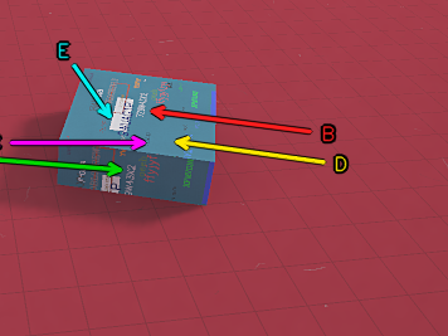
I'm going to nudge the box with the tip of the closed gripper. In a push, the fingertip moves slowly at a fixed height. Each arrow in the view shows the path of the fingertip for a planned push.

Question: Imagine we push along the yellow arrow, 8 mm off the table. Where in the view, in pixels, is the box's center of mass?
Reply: (140, 131)

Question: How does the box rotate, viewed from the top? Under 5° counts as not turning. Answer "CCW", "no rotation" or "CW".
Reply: no rotation
